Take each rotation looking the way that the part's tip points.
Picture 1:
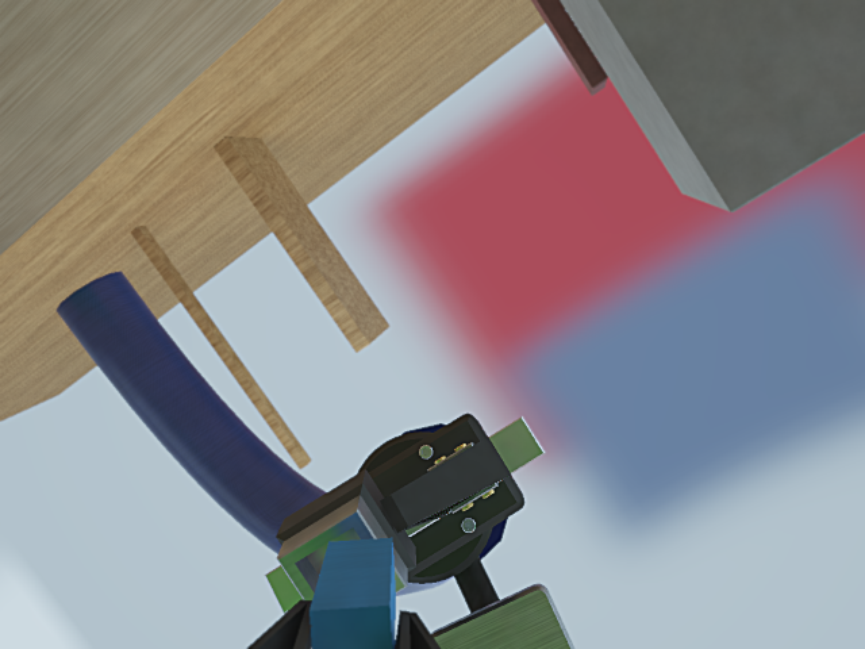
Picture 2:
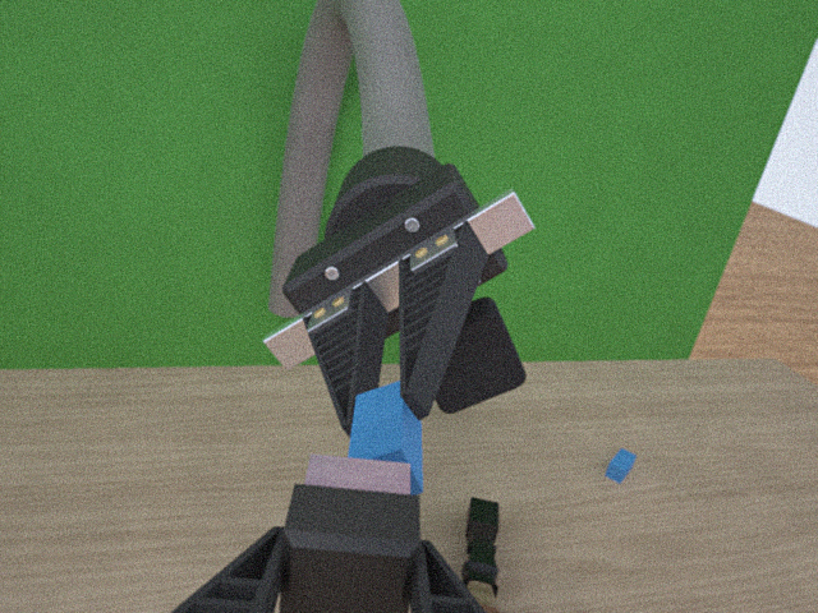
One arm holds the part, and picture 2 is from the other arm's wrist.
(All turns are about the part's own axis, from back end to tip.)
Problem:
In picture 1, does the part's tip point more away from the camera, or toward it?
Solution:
Away
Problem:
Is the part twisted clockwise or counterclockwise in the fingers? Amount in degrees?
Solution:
Counterclockwise, 11°
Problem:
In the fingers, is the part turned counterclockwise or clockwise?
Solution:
Counterclockwise
